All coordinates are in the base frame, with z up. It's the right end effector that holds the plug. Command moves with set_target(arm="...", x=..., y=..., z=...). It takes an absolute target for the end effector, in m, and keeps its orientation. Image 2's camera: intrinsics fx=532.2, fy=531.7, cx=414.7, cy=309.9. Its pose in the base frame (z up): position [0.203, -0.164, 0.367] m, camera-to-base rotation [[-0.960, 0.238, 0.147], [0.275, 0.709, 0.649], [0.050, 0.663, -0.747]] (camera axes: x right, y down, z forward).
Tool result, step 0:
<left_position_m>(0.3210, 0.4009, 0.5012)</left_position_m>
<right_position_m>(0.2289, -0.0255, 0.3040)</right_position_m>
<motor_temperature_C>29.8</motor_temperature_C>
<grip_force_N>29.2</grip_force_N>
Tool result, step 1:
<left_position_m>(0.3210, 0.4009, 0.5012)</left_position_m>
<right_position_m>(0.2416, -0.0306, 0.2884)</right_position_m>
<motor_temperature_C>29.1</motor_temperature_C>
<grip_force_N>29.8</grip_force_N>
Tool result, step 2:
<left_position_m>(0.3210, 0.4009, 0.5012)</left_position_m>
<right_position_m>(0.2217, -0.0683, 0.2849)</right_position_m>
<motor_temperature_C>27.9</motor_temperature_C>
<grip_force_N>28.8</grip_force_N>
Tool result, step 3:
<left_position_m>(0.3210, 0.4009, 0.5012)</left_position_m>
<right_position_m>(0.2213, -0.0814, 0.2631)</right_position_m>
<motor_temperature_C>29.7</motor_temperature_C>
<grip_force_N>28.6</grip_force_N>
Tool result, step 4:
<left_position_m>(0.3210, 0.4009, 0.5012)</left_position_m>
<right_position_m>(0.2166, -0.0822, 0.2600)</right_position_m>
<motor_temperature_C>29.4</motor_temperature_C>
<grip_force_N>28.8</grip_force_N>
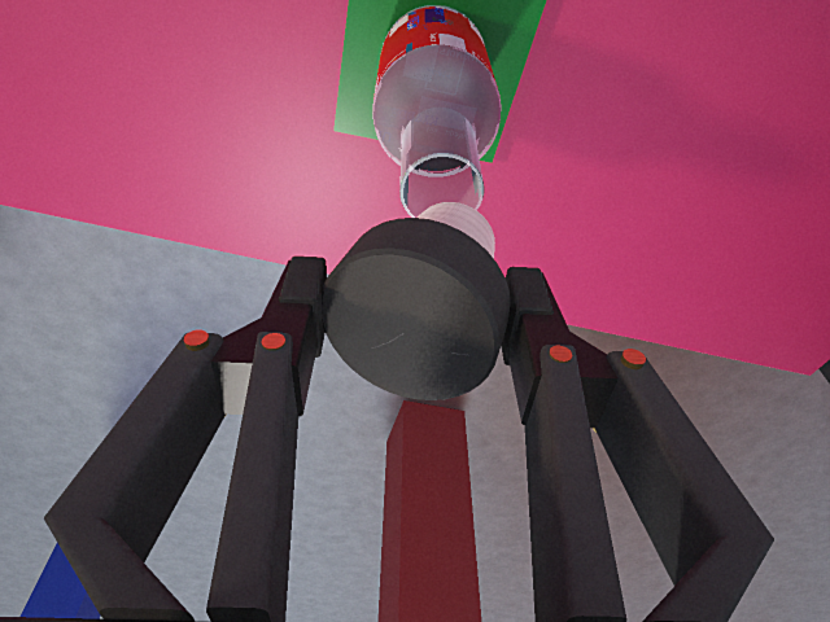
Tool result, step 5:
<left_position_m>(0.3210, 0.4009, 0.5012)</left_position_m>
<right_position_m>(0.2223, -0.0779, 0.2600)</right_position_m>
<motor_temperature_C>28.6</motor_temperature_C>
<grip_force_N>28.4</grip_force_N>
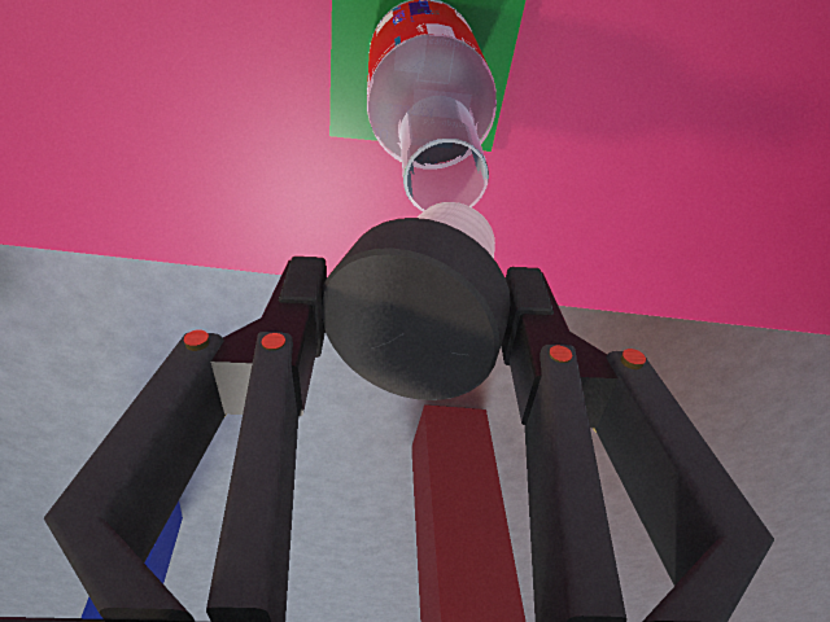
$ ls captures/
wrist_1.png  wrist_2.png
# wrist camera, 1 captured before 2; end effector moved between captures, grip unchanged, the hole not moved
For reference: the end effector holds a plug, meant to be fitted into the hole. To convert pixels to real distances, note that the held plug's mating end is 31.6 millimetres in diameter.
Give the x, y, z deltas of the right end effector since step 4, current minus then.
(0.0057, 0.0043, 0.0000)

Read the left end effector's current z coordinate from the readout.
0.5012

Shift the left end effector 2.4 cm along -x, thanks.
set_target(arm="left", x=0.2970, y=0.4009, z=0.5012)
